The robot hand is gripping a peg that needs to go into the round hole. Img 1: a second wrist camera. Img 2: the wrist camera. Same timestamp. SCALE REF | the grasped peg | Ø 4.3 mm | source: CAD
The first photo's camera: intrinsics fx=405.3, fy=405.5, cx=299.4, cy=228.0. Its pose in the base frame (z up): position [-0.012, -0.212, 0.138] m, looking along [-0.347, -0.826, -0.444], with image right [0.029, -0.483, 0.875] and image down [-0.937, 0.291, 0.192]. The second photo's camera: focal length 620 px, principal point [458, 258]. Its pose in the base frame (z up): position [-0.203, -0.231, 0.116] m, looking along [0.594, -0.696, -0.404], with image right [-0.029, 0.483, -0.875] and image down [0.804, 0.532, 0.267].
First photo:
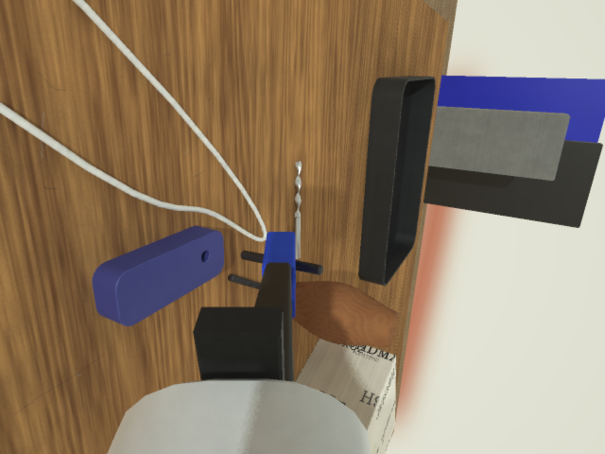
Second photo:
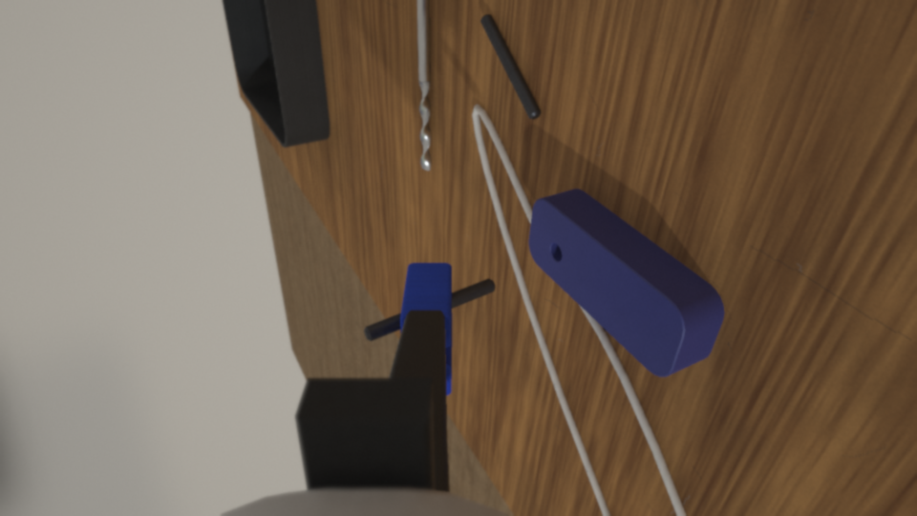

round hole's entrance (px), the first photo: [205, 256]
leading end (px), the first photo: [242, 254]
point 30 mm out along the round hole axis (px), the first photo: [257, 271]
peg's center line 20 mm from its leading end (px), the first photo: [279, 262]
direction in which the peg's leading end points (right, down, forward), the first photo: [-0.87, -0.13, 0.47]
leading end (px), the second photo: [492, 284]
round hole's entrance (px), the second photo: [555, 252]
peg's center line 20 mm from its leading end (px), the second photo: [432, 308]
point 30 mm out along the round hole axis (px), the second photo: [469, 280]
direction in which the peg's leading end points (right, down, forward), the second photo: [0.87, -0.32, 0.37]
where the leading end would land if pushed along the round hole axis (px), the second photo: [551, 264]
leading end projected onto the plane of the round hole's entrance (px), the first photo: [206, 244]

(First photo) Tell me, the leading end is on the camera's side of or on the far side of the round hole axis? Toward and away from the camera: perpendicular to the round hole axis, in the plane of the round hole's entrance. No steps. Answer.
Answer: camera's side

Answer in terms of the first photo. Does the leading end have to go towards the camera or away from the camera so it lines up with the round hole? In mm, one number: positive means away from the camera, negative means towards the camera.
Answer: 1.7

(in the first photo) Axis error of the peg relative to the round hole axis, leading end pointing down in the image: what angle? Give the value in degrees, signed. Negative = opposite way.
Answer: 3

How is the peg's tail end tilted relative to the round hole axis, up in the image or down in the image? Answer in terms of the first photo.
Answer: up

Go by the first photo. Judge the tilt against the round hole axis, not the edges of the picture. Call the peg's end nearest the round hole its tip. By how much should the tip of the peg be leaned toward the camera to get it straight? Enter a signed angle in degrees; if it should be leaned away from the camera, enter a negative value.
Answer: 2°

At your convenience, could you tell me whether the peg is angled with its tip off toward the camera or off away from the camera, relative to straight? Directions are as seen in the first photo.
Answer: Away

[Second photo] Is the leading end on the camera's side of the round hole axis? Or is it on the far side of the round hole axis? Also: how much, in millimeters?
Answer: 4.7 mm to the far side

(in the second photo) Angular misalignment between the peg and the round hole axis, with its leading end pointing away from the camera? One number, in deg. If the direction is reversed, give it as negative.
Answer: -2

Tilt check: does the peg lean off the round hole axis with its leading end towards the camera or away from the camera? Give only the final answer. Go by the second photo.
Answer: towards
